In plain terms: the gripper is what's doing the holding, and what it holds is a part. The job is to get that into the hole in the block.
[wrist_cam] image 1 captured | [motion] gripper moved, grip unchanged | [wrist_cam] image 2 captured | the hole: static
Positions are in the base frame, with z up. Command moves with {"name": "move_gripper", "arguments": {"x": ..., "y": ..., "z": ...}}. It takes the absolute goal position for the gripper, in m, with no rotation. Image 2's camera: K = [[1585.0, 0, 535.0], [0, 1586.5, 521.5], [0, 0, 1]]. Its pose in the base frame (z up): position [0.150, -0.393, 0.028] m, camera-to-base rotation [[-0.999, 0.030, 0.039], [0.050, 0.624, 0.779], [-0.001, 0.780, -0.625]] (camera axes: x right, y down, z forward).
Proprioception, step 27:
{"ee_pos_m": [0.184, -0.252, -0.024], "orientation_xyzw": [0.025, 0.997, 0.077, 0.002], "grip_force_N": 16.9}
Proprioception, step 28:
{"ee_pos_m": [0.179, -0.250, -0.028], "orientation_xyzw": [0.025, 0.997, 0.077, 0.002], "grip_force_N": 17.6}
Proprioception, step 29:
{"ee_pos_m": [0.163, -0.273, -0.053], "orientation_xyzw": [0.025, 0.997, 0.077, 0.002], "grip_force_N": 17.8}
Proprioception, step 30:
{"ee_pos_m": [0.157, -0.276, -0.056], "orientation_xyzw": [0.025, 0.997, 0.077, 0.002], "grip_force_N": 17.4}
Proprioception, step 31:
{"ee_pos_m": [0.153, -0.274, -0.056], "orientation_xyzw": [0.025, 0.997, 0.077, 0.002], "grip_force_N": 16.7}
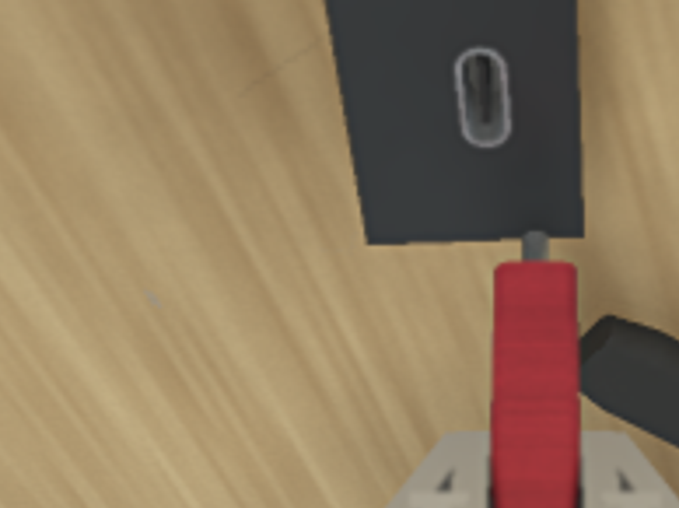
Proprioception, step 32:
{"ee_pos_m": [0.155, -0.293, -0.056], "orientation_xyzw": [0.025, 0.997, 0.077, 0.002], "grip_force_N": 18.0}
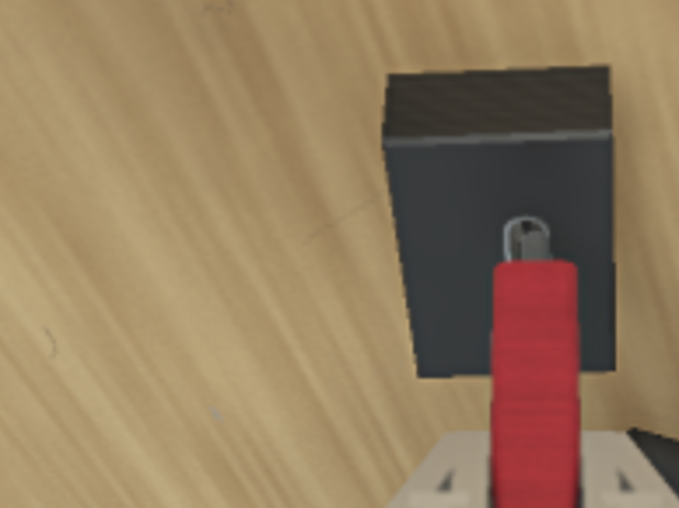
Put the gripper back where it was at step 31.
{"name": "move_gripper", "arguments": {"x": 0.153, "y": -0.274, "z": -0.056}}

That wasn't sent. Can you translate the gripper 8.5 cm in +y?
{"name": "move_gripper", "arguments": {"x": 0.155, "y": -0.208, "z": -0.056}}

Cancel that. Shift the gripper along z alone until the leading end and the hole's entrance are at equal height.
{"name": "move_gripper", "arguments": {"x": 0.155, "y": -0.293, "z": -0.058}}
